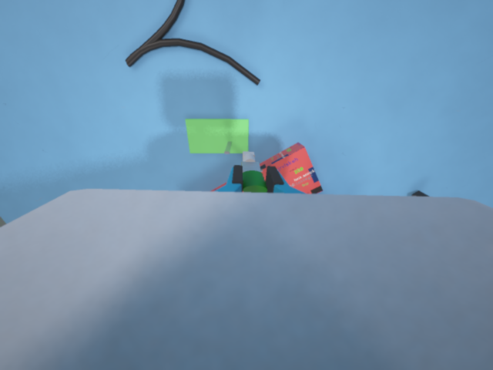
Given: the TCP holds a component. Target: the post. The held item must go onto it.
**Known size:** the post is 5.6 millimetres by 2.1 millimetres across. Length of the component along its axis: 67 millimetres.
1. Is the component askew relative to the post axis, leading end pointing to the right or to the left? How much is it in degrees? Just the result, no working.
left, 2°

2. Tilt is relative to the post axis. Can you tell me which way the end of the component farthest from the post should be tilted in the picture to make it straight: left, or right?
Left

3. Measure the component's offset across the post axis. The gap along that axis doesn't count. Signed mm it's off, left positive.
-21 mm

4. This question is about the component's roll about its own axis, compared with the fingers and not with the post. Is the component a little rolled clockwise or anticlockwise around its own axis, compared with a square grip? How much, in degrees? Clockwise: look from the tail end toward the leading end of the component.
0°

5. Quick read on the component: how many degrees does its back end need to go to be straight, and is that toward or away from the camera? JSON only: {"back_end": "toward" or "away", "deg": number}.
{"back_end": "toward", "deg": 2}

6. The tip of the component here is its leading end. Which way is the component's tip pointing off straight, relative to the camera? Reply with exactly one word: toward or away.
toward

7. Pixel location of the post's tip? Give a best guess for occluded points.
[226, 152]

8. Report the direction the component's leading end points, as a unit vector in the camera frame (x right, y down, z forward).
[-0.03, -0.50, 0.87]

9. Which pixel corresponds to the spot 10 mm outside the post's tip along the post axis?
[226, 155]

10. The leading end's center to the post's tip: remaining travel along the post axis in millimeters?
Unclear from this far: probably 3 to 21 mm. A closer look would settle it.

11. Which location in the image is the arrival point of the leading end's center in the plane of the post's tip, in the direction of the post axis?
[247, 153]

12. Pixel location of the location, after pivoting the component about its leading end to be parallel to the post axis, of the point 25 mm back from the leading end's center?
[249, 163]

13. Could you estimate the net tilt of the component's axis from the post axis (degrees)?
2°
